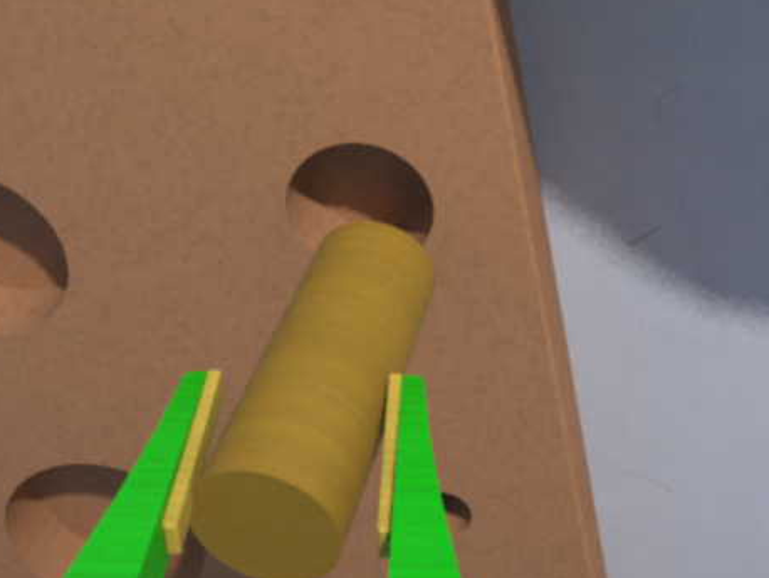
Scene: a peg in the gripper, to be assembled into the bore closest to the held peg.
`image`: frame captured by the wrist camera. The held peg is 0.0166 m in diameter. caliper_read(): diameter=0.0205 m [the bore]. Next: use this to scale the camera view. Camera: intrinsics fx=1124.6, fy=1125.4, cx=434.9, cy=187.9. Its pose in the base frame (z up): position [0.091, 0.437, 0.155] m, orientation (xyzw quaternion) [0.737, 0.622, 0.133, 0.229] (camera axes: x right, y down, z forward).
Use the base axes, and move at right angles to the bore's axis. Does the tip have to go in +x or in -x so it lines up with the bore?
-x

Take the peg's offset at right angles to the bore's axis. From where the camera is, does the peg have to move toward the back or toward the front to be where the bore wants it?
front

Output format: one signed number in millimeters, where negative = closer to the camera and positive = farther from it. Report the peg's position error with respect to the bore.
4.8

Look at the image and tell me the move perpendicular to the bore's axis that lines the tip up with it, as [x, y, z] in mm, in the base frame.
[-6.1, -1.8, 0.0]

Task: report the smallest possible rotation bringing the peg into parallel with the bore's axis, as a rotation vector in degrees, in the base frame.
[-8, -1, 0]

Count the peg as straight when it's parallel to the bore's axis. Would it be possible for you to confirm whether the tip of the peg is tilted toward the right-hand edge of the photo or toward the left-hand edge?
It is tilted toward the right-hand edge.

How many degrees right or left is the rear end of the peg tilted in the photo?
6° left.

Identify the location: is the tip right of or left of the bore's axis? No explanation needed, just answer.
right

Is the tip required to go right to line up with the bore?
no

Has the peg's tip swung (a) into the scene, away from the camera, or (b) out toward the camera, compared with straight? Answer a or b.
b

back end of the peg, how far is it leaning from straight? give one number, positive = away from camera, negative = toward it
+4°
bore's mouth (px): (359, 208)
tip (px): (375, 272)
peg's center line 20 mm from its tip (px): (331, 372)
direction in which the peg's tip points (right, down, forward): [0.21, -0.53, 0.82]
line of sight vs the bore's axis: 33°
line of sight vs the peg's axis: 40°
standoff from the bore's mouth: 6.8 mm
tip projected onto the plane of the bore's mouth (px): (381, 244)
